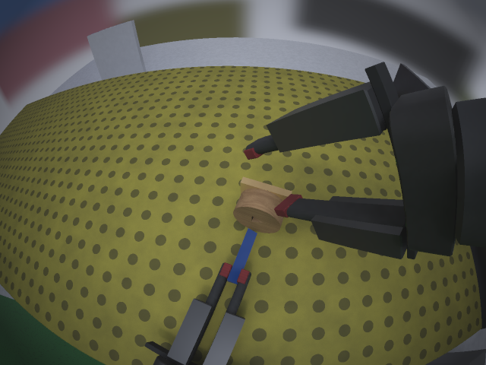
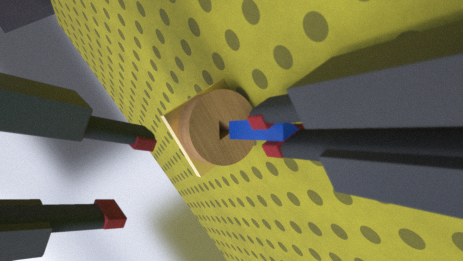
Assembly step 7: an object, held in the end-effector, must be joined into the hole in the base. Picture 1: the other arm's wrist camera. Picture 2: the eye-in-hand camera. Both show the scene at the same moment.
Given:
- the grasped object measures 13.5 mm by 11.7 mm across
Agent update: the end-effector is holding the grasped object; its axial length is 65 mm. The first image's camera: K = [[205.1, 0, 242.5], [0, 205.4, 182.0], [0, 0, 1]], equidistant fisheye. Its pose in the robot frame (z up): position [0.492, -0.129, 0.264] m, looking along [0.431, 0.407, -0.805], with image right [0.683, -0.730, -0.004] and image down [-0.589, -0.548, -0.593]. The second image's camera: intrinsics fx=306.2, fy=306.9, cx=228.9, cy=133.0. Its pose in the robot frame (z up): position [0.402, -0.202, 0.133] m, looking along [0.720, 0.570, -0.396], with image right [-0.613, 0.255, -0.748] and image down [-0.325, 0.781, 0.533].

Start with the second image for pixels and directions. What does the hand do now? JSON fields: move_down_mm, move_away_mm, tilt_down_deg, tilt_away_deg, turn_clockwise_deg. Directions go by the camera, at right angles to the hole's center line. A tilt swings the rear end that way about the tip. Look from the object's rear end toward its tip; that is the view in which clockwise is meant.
{"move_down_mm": -0.1, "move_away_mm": 0.2, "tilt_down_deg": 0, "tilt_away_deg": 0, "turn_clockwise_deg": 0}
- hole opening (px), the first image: (255, 220)
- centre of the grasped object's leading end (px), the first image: (251, 231)
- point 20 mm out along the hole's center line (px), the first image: (249, 234)
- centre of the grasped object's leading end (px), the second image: (233, 129)
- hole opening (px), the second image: (224, 129)
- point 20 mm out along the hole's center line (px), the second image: (236, 129)
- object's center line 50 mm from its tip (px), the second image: (272, 129)
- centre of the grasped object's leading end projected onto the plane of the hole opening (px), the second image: (224, 130)
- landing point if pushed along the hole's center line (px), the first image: (255, 220)
